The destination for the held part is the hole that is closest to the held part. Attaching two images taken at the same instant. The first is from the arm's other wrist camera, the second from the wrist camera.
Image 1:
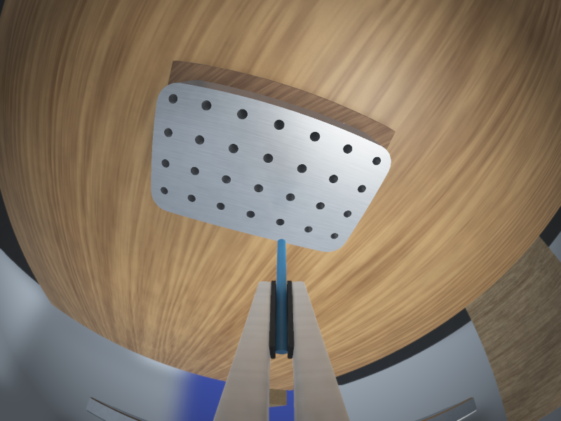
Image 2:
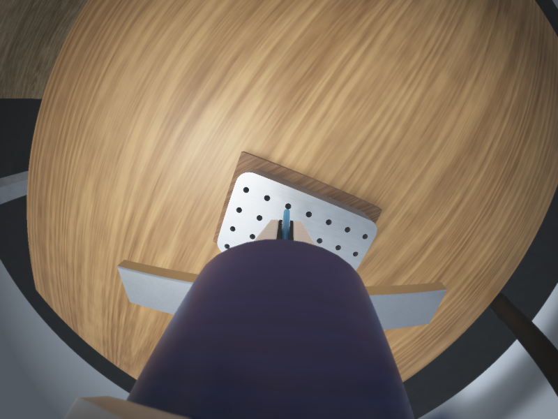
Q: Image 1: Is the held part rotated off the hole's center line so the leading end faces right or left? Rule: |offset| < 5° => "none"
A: none
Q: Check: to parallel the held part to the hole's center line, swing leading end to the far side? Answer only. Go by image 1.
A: No
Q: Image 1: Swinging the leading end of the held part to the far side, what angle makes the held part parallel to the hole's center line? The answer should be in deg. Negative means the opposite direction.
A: -2
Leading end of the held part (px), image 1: (281, 242)
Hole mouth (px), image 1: (280, 222)
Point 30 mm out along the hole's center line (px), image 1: (279, 258)
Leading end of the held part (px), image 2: (286, 212)
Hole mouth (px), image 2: (288, 206)
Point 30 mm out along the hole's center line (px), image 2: (287, 218)
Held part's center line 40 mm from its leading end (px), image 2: (285, 234)
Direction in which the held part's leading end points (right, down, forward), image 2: [0.05, -0.32, 0.95]
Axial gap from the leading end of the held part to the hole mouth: 17.5 mm
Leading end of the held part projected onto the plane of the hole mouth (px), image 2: (287, 205)
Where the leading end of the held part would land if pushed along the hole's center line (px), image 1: (281, 222)
